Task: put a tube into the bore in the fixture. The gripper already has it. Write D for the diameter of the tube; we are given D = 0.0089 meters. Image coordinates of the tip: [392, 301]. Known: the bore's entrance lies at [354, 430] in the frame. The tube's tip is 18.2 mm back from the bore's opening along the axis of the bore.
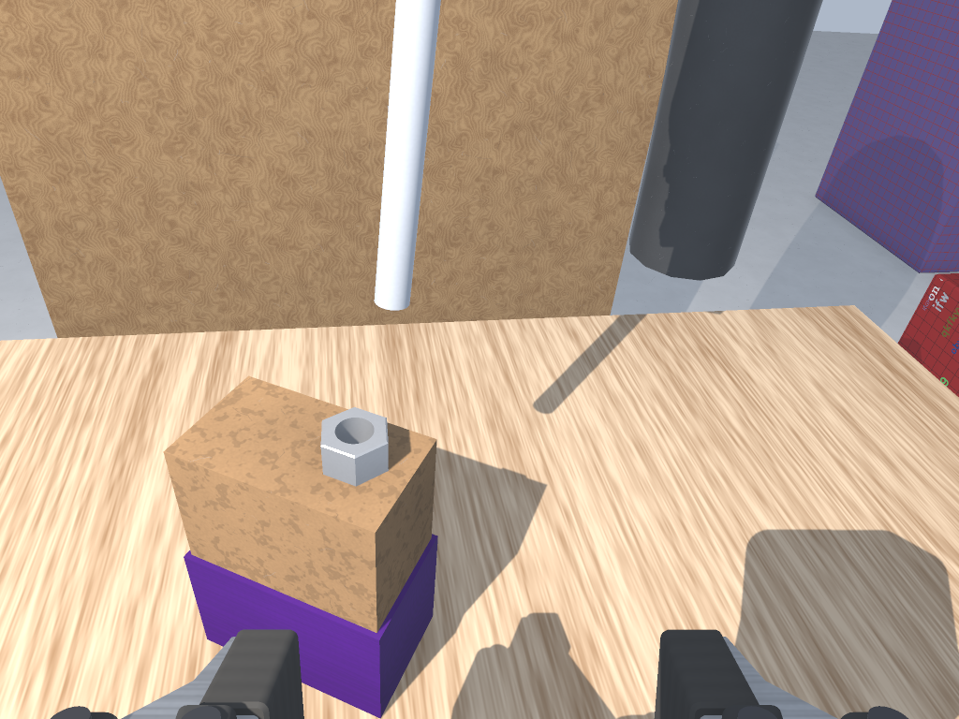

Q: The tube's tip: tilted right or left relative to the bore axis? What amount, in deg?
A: left, 4°
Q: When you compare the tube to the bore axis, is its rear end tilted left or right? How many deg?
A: right, 4°
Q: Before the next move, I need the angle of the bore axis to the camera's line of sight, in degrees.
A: 47°
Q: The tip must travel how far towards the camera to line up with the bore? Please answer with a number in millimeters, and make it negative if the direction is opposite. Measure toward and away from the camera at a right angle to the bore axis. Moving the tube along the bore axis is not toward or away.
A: 27.5
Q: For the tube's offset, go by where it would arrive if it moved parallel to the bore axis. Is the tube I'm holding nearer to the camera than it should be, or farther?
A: It's farther than it should be.
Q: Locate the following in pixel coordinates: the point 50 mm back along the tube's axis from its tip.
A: [410, 95]
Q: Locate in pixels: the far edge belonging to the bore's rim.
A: [354, 417]
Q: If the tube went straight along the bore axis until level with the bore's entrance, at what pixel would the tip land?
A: [391, 359]
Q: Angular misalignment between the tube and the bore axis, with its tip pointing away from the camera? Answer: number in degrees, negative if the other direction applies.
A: -5
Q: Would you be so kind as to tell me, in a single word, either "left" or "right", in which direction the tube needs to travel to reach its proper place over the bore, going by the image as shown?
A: left
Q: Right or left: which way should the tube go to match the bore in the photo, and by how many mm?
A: Left, 9.5 mm
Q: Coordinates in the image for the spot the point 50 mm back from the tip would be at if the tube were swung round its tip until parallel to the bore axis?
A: [392, 99]
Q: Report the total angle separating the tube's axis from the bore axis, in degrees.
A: 6°
